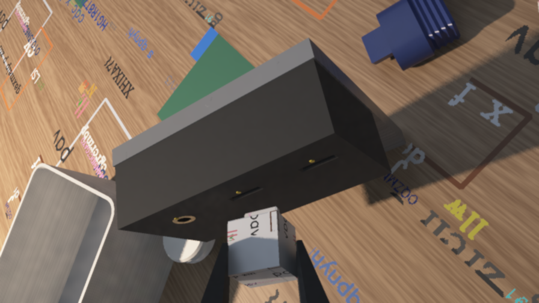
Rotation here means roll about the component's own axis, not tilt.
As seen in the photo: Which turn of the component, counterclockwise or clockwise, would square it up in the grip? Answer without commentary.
Clockwise
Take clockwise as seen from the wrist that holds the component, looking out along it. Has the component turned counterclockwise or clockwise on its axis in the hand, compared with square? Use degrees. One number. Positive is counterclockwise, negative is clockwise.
25
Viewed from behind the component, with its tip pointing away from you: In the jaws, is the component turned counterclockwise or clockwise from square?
Counterclockwise
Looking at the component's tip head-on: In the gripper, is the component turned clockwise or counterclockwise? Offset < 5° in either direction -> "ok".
Clockwise
